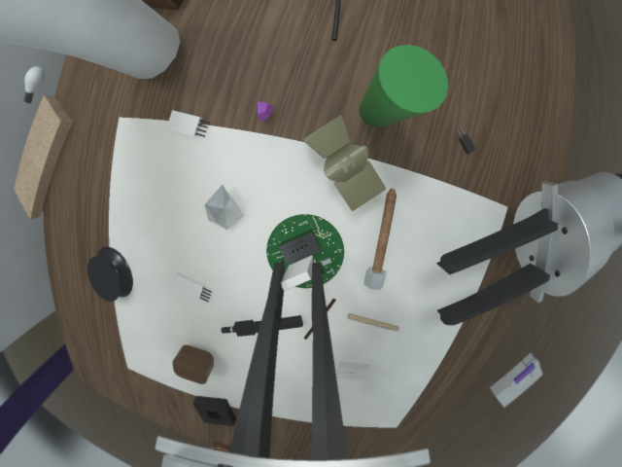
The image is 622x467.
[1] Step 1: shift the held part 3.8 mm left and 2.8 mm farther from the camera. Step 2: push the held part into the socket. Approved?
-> Not yet. Tilt the held part's back end 4.9° right, pivoting on its tip. Then make that move, and guide it straight in.

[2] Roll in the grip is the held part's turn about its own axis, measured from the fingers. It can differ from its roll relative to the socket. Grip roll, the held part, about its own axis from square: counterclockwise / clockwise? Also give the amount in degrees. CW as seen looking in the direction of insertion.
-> 26.0° counterclockwise

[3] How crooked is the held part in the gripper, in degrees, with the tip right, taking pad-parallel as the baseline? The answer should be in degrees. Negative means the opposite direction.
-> 4.6
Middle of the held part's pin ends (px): [304, 259]
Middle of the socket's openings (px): [299, 248]
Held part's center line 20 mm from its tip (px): [299, 270]
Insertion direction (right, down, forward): [0.00, -0.26, 0.97]
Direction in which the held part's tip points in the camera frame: [0.08, -0.22, 0.97]
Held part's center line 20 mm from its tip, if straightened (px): [302, 272]
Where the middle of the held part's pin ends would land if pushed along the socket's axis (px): [305, 245]
